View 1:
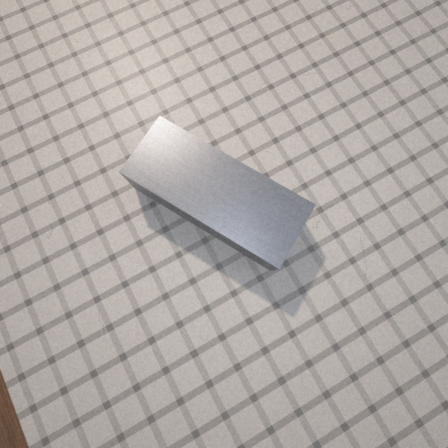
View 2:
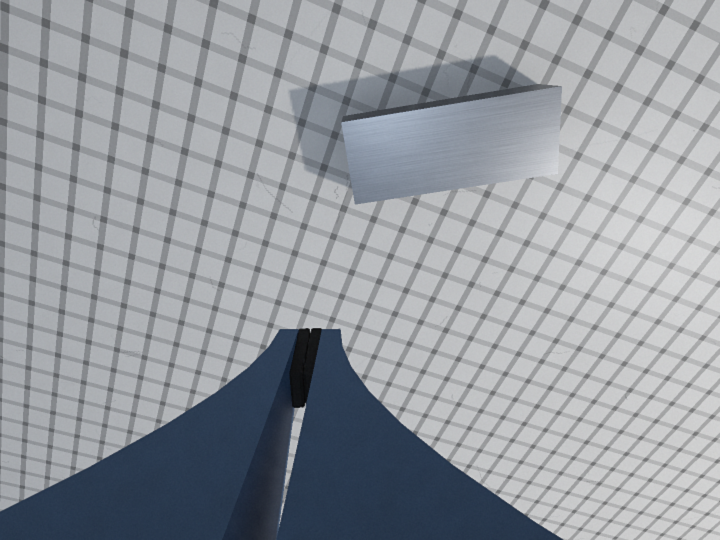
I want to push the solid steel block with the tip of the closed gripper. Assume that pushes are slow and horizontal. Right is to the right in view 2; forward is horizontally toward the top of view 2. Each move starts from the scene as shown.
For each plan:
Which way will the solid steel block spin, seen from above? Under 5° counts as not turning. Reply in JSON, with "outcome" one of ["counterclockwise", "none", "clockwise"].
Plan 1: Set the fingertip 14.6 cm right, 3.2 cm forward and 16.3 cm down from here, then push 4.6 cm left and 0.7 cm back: {"outcome": "none"}
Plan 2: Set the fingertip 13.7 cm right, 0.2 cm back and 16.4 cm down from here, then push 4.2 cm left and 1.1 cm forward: {"outcome": "none"}
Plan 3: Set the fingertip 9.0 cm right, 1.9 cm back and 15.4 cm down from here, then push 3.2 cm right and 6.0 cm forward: {"outcome": "counterclockwise"}
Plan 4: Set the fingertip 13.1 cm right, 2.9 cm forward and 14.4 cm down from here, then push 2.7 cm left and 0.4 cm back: {"outcome": "none"}
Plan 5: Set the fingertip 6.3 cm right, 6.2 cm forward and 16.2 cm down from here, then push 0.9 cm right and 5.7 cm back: {"outcome": "clockwise"}
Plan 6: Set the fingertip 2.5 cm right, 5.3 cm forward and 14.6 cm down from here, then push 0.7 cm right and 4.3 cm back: {"outcome": "counterclockwise"}
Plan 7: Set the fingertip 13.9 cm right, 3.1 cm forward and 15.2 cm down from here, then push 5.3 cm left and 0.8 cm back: {"outcome": "none"}
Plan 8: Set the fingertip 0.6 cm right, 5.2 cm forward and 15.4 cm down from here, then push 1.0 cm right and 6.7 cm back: {"outcome": "counterclockwise"}
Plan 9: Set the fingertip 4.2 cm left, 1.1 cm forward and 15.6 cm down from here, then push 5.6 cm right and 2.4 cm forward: {"outcome": "clockwise"}
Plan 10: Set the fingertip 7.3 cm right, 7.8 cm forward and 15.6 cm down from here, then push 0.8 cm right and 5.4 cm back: {"outcome": "clockwise"}
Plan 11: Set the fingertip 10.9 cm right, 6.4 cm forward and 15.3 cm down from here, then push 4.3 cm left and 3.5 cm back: {"outcome": "clockwise"}
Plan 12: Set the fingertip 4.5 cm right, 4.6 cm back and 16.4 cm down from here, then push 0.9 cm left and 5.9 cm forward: {"outcome": "clockwise"}
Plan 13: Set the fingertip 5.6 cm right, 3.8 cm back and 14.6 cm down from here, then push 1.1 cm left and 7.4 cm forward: {"outcome": "clockwise"}
